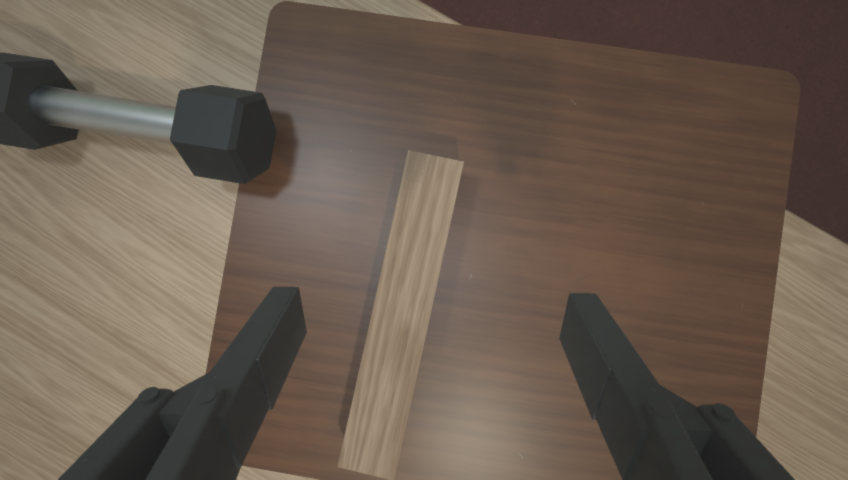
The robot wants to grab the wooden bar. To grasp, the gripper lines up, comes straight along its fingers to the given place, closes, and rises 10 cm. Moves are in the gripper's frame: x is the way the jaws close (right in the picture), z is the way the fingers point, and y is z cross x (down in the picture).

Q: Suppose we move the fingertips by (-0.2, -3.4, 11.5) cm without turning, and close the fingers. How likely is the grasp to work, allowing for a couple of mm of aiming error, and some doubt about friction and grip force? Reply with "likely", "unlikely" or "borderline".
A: borderline

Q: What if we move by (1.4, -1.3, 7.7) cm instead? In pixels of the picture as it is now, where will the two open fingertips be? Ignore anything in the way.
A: (367, 205) and (552, 208)

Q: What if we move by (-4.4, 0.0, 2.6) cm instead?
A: (225, 272) and (447, 277)

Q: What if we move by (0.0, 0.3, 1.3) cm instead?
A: (313, 297) and (553, 303)

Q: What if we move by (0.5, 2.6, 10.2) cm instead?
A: (364, 245) and (518, 248)

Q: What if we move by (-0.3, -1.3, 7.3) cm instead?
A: (336, 206) and (523, 210)

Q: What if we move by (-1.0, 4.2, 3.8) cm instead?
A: (318, 327) and (509, 332)

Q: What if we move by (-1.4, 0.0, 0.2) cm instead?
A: (271, 306) and (527, 312)

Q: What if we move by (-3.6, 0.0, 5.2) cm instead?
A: (266, 244) and (463, 248)
